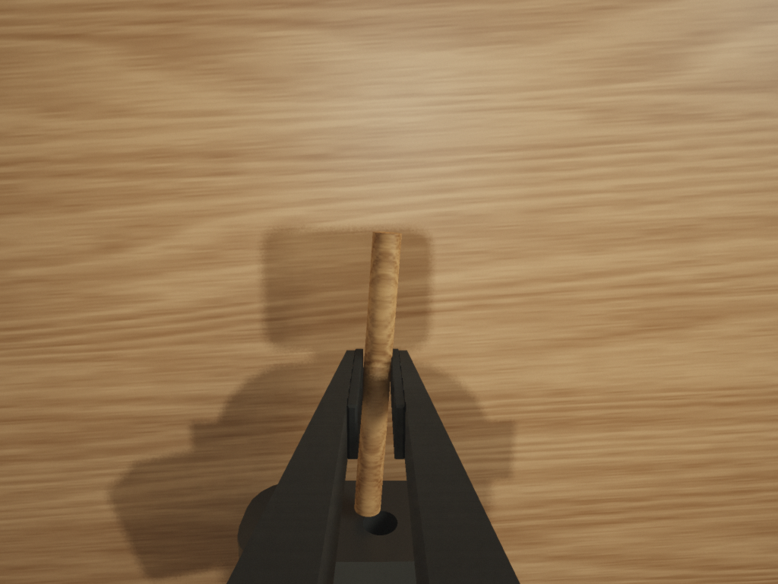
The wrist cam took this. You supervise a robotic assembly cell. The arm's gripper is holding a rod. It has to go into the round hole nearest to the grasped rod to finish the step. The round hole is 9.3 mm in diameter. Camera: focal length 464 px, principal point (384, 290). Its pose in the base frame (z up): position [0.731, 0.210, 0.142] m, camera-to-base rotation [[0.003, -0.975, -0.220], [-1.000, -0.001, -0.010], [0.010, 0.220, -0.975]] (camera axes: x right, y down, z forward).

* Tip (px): (367, 508)
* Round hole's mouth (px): (380, 522)
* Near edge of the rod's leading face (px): (367, 516)
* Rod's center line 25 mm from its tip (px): (373, 422)
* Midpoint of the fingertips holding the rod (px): (376, 369)
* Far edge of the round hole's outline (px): (380, 510)
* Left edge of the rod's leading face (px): (354, 507)
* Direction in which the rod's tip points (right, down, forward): [-0.07, 0.98, 0.17]
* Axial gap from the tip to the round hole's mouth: 2.9 mm
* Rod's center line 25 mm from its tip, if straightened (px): (366, 424)
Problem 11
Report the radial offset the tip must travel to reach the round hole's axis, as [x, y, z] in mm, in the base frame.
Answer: [0.0, -3.5, 2.1]
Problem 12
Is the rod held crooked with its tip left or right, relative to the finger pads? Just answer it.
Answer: Left
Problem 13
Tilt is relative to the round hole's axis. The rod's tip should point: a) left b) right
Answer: b
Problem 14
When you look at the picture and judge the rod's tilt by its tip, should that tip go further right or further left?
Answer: The tip should go further right.
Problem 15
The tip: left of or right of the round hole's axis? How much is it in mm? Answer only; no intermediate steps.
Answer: 3.5 mm left
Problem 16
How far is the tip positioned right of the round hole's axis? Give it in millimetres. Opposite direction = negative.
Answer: -3.5
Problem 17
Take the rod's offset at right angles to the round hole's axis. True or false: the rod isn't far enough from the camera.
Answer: False
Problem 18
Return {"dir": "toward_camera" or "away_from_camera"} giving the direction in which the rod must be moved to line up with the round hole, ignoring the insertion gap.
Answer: {"dir": "toward_camera"}
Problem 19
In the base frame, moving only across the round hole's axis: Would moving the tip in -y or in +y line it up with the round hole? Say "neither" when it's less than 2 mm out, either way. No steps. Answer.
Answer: -y
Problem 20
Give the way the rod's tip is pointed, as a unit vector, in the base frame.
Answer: [-1.00, 0.07, 0.05]
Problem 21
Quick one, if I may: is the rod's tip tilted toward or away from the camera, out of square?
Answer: Toward
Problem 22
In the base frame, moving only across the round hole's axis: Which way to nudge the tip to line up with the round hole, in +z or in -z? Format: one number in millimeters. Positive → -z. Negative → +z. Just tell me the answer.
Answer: -2.1
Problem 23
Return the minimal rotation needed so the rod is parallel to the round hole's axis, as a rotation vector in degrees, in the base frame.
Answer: [0, -3, 4]
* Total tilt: 4.8 degrees
